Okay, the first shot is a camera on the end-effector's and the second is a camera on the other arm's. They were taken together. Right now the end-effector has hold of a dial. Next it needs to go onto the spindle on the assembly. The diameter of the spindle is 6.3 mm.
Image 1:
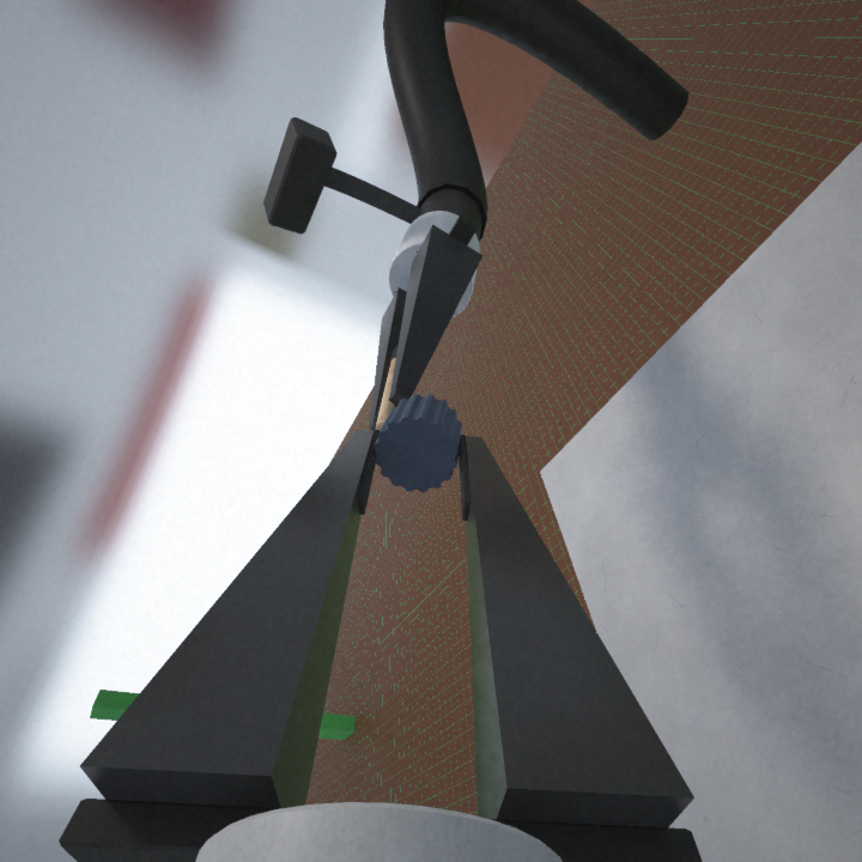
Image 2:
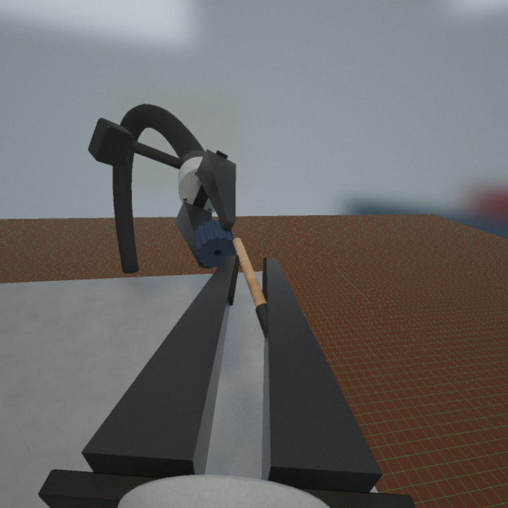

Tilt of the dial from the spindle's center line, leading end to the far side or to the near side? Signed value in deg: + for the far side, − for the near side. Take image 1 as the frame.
6

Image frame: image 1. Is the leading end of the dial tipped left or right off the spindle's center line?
Right

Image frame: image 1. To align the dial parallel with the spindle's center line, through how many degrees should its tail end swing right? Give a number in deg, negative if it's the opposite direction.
7

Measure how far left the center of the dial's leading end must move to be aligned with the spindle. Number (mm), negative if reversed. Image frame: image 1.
17.4

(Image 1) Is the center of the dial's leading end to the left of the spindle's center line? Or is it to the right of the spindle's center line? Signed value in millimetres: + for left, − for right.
-17.4

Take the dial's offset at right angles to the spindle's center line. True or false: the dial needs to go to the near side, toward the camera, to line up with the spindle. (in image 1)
False

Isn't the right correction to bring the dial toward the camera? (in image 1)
No
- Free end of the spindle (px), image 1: x=382, y=429
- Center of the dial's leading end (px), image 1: x=424, y=429
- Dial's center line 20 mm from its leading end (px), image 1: x=416, y=452
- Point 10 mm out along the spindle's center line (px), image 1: x=379, y=442
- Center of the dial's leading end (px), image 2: x=217, y=253
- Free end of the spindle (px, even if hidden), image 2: x=236, y=241
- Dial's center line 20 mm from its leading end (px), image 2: x=213, y=237
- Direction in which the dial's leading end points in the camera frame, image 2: [0.27, 0.65, -0.71]
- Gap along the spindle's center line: 7.0 mm
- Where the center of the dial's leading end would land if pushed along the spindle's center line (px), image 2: x=219, y=258
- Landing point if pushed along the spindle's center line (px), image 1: x=425, y=420
